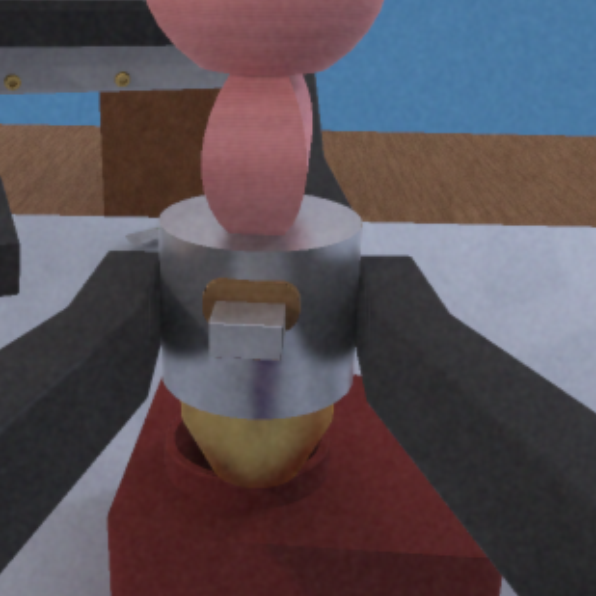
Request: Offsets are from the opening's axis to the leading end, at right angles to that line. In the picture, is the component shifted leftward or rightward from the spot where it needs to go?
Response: It's shifted rightward.

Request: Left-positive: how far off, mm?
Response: -1.5 mm

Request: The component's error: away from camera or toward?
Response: Toward the camera.

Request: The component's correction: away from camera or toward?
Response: Away from the camera.

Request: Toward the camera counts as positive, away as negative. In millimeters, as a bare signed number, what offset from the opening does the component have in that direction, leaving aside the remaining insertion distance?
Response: 10.9
